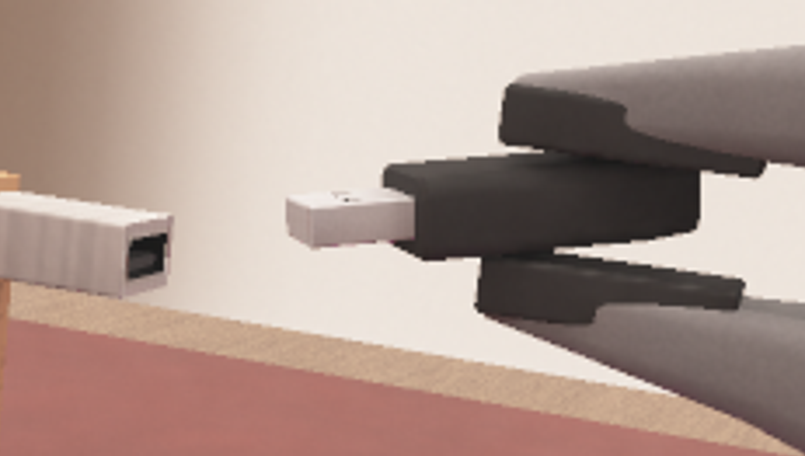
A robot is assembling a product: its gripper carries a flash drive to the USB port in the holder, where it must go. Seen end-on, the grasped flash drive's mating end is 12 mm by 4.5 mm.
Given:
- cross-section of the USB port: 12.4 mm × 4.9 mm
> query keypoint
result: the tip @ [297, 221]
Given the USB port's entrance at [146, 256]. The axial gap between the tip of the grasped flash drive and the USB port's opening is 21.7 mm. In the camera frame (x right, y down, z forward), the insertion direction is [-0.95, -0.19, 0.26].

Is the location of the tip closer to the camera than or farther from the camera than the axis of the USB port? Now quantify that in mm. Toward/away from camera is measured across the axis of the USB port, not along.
closer, 13 mm

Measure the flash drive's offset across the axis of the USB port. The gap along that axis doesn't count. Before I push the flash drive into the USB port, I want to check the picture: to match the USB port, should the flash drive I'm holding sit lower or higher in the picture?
lower

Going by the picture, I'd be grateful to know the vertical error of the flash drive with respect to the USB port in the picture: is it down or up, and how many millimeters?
Up, 6 mm

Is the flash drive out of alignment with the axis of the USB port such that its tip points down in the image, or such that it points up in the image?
down

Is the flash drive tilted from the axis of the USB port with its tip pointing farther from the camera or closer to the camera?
closer

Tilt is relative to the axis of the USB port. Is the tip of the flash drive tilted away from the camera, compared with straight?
No
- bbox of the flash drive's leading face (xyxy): [284, 195, 310, 249]
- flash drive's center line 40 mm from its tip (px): [640, 191]
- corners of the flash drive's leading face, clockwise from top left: [284, 195], [308, 207], [310, 249], [286, 235]
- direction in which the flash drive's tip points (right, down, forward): [-0.98, 0.12, -0.18]
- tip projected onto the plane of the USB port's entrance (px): [115, 194]
